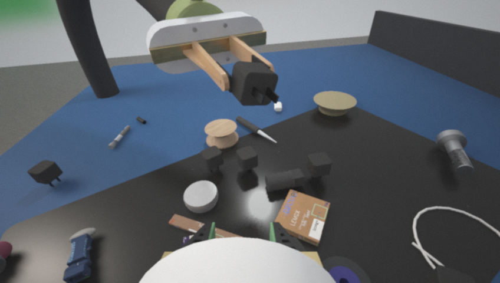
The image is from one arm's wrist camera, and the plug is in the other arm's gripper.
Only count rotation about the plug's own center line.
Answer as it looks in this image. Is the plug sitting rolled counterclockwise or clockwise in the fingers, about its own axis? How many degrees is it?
15.0° clockwise
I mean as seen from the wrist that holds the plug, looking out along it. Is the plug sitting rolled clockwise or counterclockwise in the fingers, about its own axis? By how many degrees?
15.0° counterclockwise
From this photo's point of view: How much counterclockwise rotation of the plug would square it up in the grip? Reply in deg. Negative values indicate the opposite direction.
15.0
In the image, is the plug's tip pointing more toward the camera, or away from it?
toward
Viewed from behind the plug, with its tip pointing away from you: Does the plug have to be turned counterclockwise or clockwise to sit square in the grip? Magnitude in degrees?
15.0° clockwise
